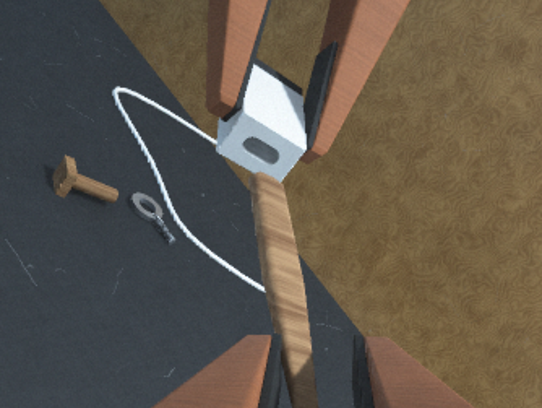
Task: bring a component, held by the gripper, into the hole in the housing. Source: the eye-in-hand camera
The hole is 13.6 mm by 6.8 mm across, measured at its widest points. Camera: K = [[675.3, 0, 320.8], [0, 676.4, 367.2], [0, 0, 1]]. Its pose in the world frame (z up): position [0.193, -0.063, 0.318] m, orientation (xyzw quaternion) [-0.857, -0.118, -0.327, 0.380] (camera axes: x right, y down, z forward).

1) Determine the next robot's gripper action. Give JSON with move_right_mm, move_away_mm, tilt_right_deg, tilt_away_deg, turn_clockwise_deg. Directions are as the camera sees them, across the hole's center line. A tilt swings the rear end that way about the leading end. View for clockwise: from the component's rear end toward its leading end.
{"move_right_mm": -1.4, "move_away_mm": 0.9, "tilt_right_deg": -5, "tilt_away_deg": 4, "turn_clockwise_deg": 5}

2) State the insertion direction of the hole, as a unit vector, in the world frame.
[-0.08, 0.99, 0.08]

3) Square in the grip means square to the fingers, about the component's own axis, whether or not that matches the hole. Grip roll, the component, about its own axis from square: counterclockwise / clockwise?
clockwise

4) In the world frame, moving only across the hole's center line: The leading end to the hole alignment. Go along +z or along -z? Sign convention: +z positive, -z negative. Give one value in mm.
-1.5

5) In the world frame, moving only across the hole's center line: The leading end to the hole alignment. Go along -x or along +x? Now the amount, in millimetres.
-x, 0.6 mm

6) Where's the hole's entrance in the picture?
[261, 151]

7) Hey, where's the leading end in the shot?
[265, 178]

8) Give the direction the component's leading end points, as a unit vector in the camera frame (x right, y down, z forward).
[-0.15, -0.71, 0.69]

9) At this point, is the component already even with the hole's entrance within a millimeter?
no

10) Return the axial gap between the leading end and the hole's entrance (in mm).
17.4 mm

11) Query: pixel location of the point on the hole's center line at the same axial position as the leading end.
[260, 180]

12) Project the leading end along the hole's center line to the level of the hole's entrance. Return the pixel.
[265, 149]

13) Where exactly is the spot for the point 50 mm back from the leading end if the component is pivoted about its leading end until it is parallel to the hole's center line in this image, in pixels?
[264, 284]

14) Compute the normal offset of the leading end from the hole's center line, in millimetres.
1.7 mm
